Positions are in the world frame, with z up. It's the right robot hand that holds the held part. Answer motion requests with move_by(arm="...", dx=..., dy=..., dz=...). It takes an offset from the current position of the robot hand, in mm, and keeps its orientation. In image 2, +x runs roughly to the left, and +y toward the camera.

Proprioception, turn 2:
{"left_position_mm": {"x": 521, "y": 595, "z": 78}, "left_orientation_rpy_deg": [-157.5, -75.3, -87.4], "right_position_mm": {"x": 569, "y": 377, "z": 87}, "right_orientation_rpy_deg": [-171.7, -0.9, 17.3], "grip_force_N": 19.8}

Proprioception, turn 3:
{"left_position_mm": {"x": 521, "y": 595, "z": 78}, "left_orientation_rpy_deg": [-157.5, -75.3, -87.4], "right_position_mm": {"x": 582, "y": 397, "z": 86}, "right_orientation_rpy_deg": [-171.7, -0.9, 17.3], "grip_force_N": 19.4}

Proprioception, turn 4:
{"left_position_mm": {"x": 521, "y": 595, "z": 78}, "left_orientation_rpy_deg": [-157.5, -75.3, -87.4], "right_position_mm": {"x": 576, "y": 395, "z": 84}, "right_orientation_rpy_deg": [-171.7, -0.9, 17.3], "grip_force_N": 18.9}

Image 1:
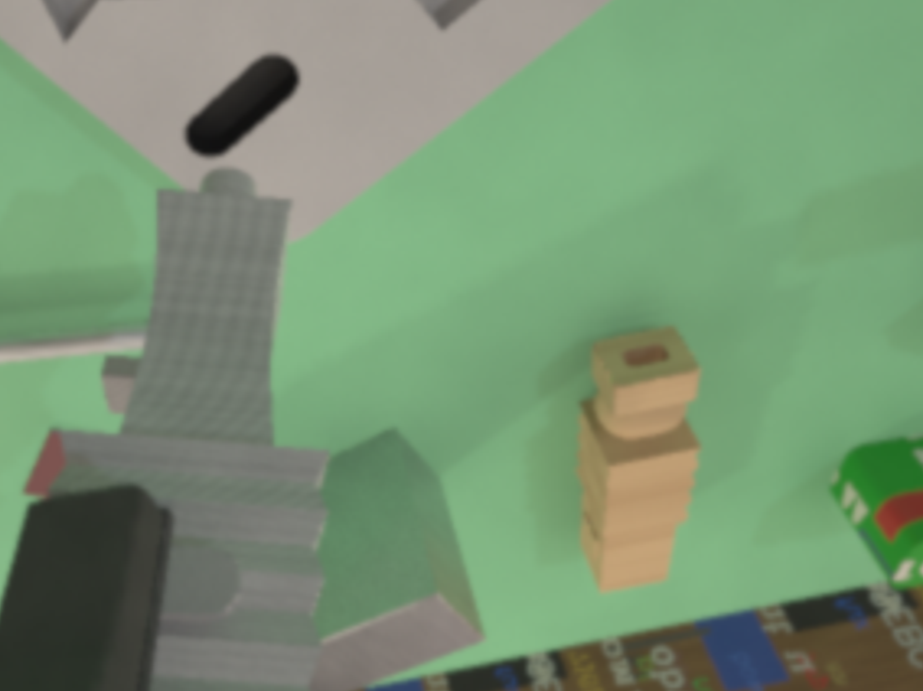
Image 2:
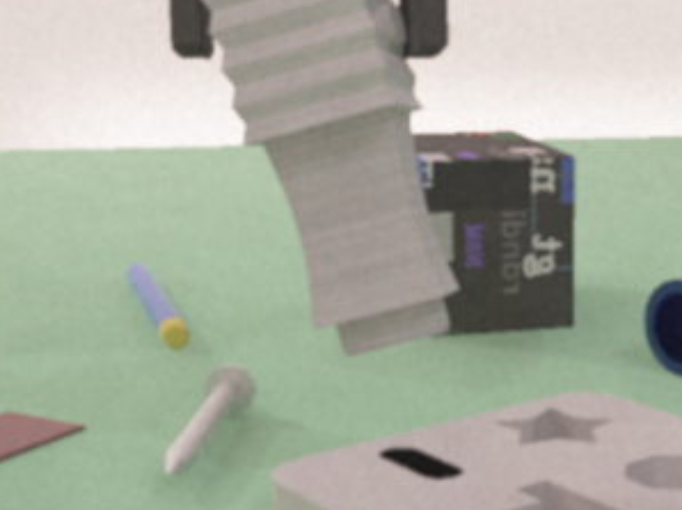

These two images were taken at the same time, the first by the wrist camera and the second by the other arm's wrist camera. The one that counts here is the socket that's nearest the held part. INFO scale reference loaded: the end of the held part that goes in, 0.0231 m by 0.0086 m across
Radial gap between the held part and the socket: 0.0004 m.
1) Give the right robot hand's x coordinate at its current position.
576 mm

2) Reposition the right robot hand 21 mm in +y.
move_by(arm="right", dx=0, dy=21, dz=0)

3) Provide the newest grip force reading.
18.9 N

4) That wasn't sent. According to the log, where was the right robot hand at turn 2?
{"x": 569, "y": 377, "z": 87}
